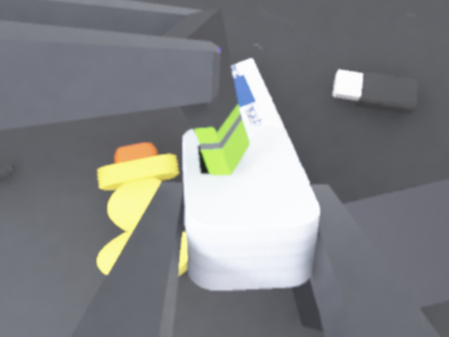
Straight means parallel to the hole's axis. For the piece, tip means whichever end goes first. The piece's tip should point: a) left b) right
a
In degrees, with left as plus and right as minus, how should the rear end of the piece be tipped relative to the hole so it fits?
-17.7°
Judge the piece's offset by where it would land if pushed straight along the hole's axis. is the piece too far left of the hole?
no
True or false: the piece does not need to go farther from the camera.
False
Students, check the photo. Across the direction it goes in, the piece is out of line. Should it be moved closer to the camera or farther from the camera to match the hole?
Farther
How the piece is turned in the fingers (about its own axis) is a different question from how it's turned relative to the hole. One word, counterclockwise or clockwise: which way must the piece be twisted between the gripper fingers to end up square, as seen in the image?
counterclockwise
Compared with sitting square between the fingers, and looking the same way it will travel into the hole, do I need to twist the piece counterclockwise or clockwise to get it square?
counterclockwise
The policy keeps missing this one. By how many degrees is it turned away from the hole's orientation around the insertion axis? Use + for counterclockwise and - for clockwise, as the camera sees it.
-28.4°
